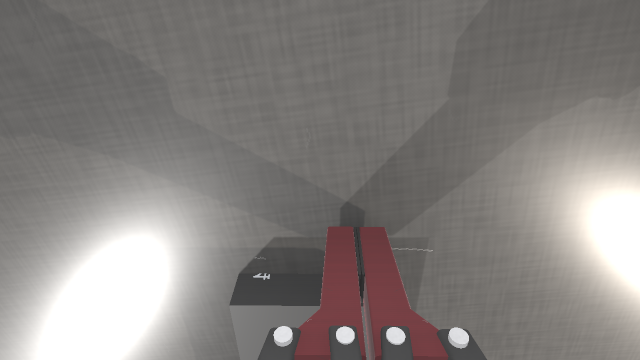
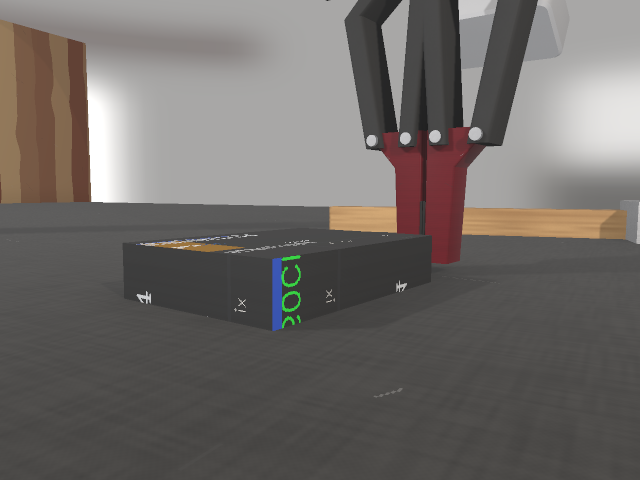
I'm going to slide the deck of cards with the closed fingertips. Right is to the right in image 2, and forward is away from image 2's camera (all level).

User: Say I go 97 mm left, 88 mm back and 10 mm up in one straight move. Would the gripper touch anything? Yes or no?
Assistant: Yes
